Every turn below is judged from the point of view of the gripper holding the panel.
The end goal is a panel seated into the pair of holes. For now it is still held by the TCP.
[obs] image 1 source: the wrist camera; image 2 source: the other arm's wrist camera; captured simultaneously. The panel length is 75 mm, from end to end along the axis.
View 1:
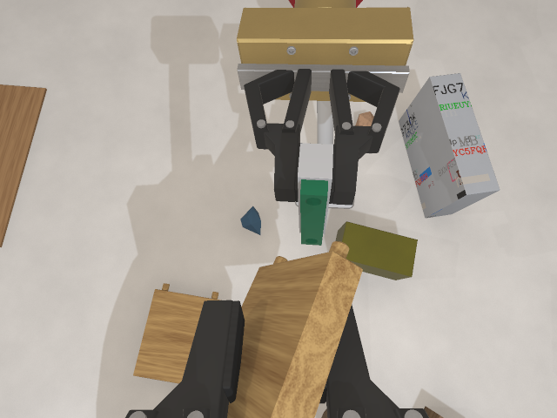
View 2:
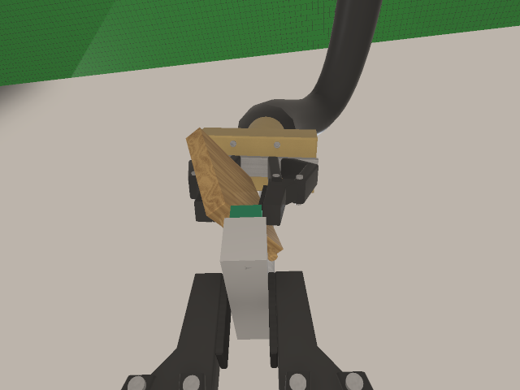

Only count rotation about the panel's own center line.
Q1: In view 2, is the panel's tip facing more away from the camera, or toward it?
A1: Toward
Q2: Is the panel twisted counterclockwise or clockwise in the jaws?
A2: Clockwise
